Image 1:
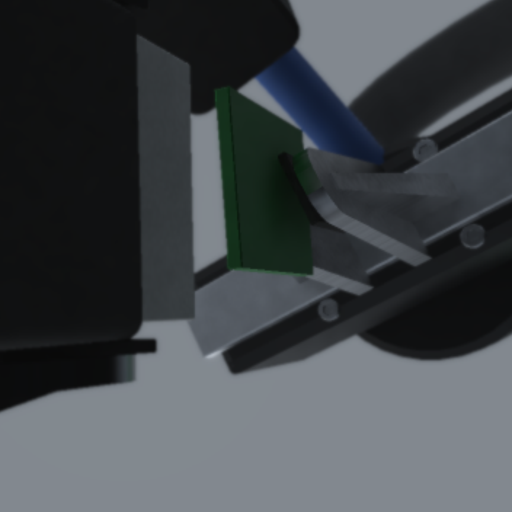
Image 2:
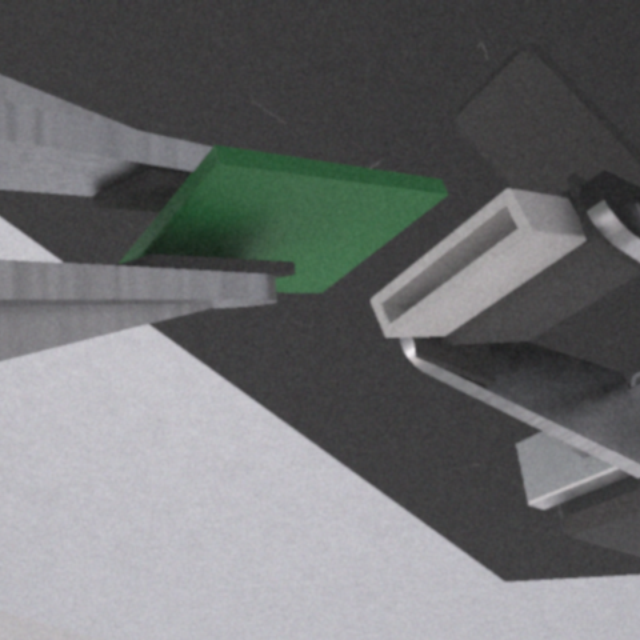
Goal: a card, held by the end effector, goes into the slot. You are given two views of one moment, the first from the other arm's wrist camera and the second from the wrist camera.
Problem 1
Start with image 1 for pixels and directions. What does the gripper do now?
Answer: Turn the card 3 degrees counterclockwise, as seen from its tail end. Shift the card 4.0 mm down in the image. Then guide it straight in.
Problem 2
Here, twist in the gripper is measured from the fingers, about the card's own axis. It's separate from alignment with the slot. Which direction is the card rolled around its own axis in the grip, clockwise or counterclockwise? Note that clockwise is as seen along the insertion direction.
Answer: Counterclockwise
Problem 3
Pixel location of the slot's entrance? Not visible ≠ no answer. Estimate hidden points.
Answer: [164, 194]
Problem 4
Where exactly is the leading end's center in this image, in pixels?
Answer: [228, 178]
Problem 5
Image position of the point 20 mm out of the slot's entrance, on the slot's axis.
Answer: [231, 210]
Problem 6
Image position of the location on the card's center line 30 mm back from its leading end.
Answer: [298, 202]
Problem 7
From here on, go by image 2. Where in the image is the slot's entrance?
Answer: [442, 269]
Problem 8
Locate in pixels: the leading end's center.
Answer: [377, 241]
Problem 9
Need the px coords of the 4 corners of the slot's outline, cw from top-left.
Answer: [380, 303], [505, 205], [517, 228], [389, 323]
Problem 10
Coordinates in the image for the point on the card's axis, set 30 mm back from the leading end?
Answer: [173, 227]
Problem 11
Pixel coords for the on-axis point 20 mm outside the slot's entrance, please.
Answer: [341, 263]
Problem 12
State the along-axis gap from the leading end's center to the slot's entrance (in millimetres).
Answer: 16.4 mm
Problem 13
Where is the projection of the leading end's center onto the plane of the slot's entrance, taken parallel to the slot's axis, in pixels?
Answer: [459, 247]
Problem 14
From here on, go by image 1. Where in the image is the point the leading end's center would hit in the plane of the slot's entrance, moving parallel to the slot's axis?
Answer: [171, 159]
